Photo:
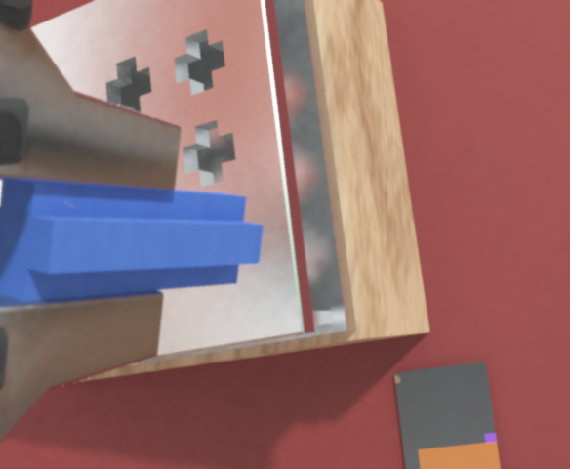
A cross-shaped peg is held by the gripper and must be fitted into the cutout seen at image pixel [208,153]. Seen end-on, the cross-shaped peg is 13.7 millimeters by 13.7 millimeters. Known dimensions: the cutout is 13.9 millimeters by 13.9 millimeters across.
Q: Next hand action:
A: Tilt the cross-shaped peg's rear end 5° toward the top of the picture and 3° nearer to the camera, pivoting on its leading end. Twist it 19° anticlockwise, as seen from its rear end. Move the cross-shaped peg 15 mm toward the top of the picture and 38 mm further from the camera. Then slide it straight in.

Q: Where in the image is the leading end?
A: (227, 237)

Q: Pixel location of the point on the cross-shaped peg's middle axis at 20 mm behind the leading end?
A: (128, 238)

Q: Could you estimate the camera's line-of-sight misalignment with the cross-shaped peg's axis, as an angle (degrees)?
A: 41°

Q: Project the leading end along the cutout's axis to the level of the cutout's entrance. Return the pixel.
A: (343, 251)

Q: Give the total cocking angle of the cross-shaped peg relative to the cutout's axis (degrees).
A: 6°
